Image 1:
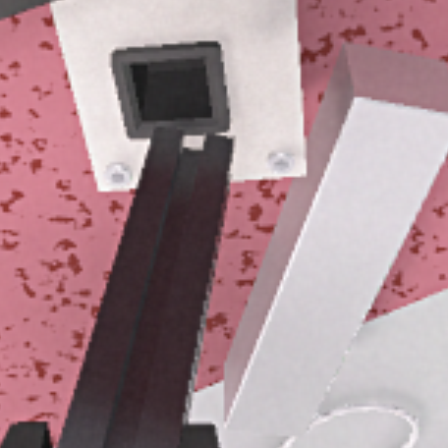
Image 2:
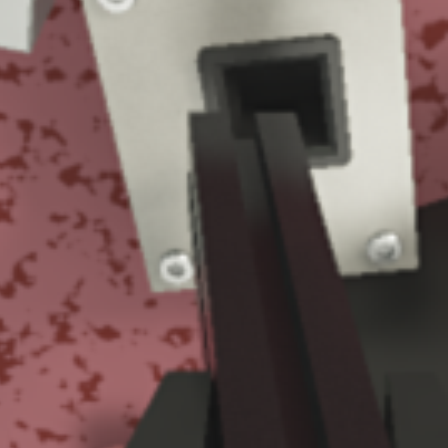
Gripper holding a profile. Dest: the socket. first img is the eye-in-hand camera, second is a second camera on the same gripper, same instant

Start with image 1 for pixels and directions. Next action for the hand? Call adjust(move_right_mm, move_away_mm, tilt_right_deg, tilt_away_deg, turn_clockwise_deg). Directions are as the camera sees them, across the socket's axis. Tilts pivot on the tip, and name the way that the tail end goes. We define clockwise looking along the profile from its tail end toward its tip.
adjust(-5.0, -1.2, 7, -2, -10)
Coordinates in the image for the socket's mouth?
(172, 95)
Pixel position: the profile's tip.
(192, 161)
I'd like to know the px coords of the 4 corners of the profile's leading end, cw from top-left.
(155, 125), (235, 137), (228, 195), (153, 184)
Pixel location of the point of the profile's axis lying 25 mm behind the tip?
(168, 263)
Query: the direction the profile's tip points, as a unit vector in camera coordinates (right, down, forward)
[0.12, -0.59, 0.80]
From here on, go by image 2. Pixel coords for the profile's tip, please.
(239, 159)
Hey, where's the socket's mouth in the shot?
(276, 111)
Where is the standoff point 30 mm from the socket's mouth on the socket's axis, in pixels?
(272, 209)
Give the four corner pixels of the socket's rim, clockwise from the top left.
(220, 71), (319, 61), (329, 149), (235, 158)
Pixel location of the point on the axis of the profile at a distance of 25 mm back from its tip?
(256, 250)
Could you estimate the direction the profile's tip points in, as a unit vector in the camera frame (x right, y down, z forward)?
[-0.14, -0.57, 0.81]
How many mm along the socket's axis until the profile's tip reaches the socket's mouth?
18.7 mm
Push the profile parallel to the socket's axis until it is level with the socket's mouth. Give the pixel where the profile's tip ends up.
(245, 102)
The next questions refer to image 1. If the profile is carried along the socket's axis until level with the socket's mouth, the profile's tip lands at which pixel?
(195, 101)
